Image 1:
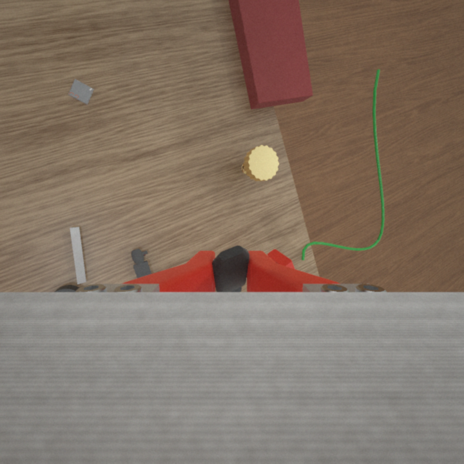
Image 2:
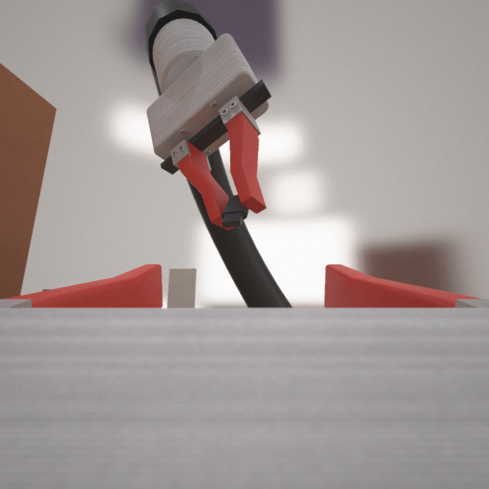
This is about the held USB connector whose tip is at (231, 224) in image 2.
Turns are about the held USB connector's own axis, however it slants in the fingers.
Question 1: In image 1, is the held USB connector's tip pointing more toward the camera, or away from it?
away

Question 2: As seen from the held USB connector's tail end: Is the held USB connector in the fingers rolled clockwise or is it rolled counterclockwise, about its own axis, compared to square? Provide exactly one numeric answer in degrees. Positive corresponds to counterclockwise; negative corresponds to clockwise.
25

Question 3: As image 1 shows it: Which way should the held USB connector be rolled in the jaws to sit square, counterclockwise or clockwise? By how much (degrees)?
clockwise, 25°

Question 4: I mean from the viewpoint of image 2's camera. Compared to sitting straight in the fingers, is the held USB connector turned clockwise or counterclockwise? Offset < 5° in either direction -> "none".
clockwise

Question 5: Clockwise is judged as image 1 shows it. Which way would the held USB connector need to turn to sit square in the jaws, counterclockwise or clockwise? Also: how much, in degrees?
clockwise, 25°
